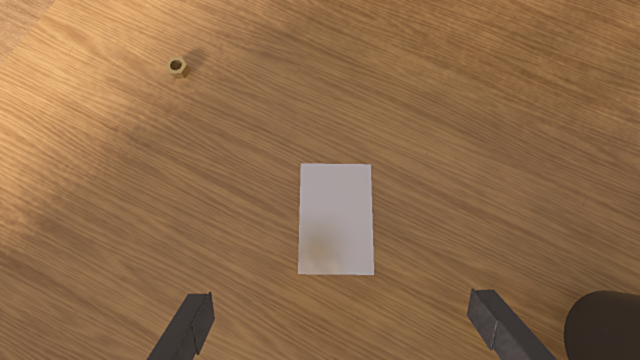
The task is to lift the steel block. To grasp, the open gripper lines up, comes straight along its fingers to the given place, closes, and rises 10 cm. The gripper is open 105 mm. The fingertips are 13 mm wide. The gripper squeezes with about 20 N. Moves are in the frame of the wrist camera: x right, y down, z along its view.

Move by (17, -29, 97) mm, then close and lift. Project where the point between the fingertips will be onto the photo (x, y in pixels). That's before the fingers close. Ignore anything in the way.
(355, 208)

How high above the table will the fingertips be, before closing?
15 mm

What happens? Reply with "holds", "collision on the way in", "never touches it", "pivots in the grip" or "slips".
holds

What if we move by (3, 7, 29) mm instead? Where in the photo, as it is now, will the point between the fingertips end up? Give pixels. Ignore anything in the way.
(343, 292)

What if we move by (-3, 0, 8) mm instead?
(333, 296)

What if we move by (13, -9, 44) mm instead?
(359, 254)

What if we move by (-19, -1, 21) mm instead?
(298, 282)

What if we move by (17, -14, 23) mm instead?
(371, 254)

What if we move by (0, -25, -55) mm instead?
(361, 298)

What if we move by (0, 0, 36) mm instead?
(336, 274)
